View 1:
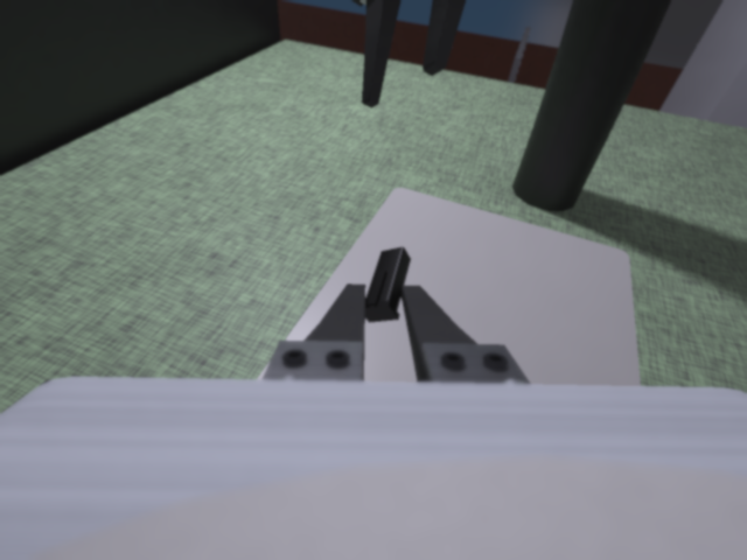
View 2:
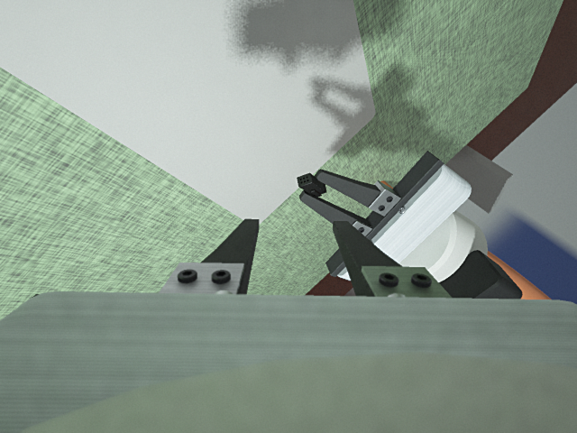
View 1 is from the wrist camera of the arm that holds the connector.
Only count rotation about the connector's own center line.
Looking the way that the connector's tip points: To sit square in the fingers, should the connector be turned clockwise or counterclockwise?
Clockwise
